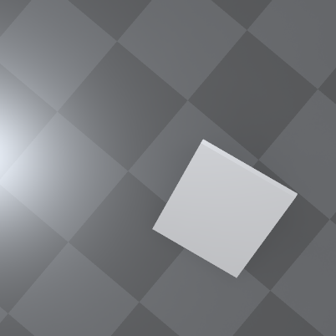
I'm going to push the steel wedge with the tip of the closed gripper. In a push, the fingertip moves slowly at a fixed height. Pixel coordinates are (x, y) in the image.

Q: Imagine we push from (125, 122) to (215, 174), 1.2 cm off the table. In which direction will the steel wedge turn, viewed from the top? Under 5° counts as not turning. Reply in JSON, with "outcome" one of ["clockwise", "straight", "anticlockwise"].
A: {"outcome": "clockwise"}

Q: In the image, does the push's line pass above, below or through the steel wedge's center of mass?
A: Above it

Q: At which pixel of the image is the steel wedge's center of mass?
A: (226, 200)
